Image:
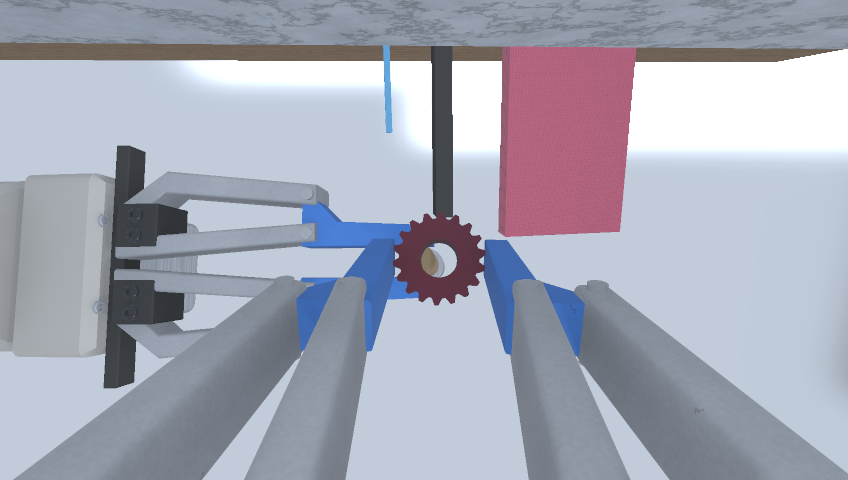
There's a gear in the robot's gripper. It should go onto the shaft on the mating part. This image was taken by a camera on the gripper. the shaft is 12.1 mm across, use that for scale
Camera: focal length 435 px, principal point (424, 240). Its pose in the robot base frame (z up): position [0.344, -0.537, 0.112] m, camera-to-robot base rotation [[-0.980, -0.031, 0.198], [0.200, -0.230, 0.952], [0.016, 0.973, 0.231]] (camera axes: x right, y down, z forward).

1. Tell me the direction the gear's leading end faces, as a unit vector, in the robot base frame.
[0.16, 0.92, 0.35]
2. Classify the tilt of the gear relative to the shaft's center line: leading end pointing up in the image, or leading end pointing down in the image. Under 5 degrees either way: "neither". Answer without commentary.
neither
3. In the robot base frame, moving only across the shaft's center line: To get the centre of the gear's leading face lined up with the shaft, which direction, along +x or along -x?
+x
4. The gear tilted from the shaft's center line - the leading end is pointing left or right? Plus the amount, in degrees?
left, 1 degree
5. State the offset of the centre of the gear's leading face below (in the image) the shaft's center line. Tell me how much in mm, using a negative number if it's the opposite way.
+0.4
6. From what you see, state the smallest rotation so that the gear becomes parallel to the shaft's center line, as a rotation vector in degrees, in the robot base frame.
[-2, 0, 1]
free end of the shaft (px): (417, 259)
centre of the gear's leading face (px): (439, 260)
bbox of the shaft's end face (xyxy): [404, 246, 431, 273]
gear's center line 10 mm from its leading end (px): (439, 258)
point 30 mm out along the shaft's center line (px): (410, 255)
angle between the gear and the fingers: 22 degrees
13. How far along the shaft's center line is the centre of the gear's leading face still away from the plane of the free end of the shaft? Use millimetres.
Hard to tell when looking along the axis: roughly 0 to 13 mm. A side view would help.
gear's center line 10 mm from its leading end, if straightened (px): (438, 259)
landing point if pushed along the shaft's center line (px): (439, 261)
